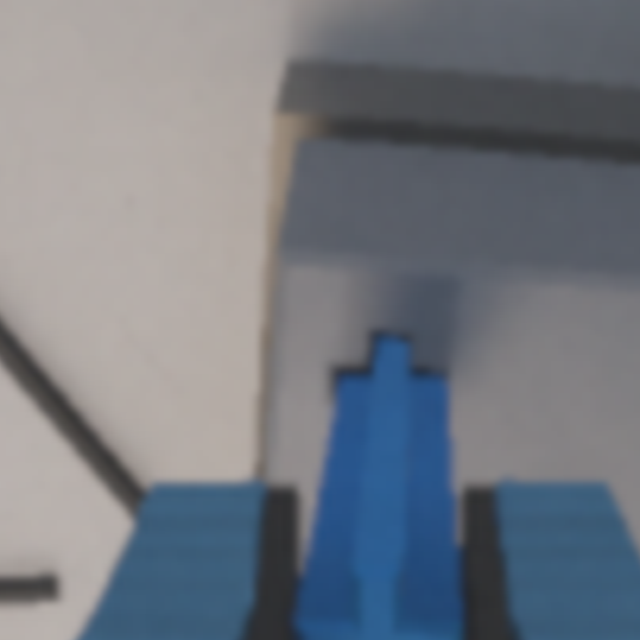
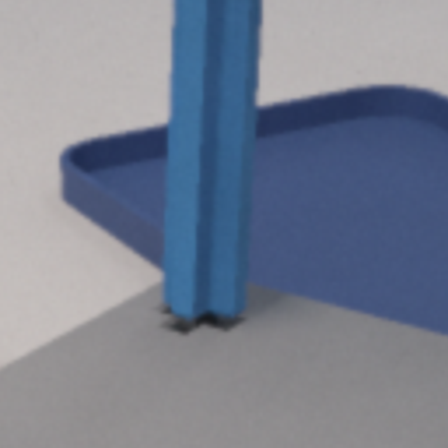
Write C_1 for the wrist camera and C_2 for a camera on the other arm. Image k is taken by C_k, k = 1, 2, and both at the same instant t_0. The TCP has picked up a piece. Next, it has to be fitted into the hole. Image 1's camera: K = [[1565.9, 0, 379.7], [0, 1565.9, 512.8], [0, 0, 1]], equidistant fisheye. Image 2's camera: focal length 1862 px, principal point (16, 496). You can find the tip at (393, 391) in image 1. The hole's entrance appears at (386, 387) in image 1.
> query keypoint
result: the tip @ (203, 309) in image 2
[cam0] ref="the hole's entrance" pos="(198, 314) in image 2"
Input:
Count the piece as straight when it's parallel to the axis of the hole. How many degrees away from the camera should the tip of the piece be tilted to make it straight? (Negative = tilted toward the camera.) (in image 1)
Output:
-8°
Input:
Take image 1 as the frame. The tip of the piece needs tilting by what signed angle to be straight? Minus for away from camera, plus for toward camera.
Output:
+8°
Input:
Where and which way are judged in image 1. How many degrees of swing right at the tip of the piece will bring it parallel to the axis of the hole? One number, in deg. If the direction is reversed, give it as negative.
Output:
-2
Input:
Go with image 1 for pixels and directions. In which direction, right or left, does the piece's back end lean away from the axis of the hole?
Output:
Left
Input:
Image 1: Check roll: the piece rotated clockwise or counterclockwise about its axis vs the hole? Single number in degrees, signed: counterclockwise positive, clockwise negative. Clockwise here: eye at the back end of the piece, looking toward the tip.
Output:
4
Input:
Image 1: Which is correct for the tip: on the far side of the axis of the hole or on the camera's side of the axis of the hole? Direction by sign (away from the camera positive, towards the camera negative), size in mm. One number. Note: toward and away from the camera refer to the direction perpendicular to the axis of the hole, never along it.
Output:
0
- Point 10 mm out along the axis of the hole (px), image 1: (387, 426)
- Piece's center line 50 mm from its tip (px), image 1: (382, 569)
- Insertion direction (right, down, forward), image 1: [-0.01, -0.47, 0.89]
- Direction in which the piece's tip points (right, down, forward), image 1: [0.03, -0.34, 0.94]
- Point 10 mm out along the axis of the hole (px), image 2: (199, 245)
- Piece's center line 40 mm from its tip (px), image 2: (217, 9)
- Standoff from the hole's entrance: 1 mm
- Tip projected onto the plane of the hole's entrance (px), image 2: (203, 315)
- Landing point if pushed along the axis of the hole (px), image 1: (393, 387)
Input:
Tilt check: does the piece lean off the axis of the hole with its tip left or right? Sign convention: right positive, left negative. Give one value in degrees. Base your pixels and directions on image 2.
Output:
-2
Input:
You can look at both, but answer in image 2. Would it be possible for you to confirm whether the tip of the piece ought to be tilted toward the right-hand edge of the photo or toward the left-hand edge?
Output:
It ought to be tilted toward the right-hand edge.
